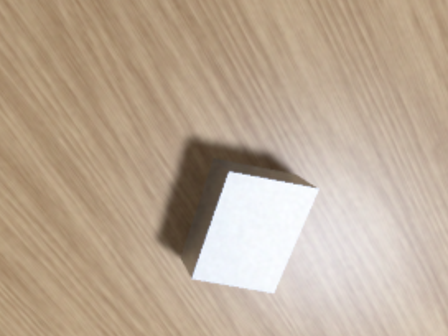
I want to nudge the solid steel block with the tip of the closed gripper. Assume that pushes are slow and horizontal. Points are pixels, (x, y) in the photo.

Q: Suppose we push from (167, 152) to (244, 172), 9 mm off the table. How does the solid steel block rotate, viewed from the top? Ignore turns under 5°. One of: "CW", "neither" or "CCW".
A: CW
